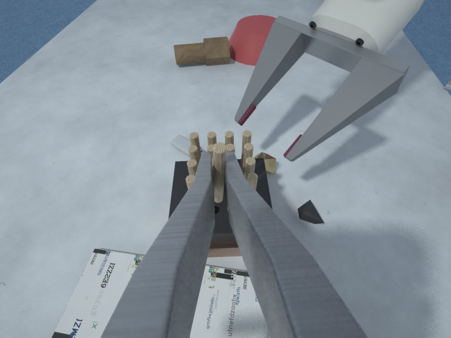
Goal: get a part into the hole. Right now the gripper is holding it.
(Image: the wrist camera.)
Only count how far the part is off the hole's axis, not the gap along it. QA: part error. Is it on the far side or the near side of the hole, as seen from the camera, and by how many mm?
Near side, 3.7 mm
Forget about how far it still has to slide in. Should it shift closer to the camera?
No
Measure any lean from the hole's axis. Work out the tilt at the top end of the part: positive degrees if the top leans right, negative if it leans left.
+3°
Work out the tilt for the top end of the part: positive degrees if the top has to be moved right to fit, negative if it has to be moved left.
-3°
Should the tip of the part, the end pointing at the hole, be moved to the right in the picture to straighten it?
Yes
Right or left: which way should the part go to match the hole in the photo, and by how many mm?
Left, 2.7 mm
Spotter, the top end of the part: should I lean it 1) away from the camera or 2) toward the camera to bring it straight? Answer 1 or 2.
1
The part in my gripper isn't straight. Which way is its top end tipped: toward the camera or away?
Toward the camera.
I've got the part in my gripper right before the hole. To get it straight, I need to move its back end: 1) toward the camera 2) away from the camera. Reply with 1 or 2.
2
